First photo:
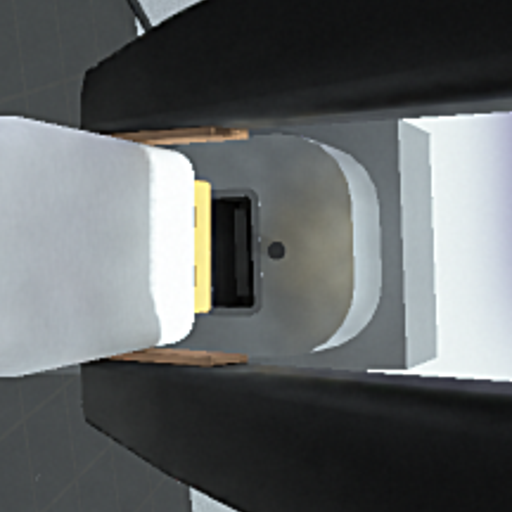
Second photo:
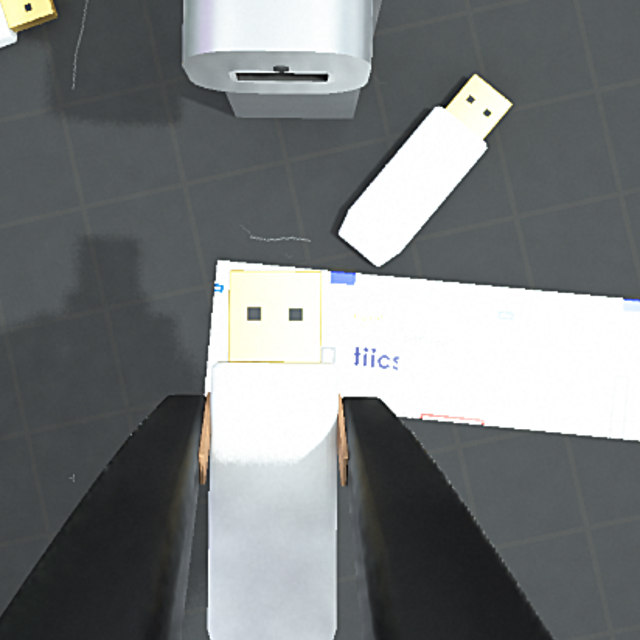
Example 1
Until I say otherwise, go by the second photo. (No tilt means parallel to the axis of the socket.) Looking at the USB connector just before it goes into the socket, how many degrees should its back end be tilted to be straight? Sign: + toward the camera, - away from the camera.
-2°

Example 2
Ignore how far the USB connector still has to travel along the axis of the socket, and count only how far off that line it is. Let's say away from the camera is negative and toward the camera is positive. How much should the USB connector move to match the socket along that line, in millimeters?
-4 mm
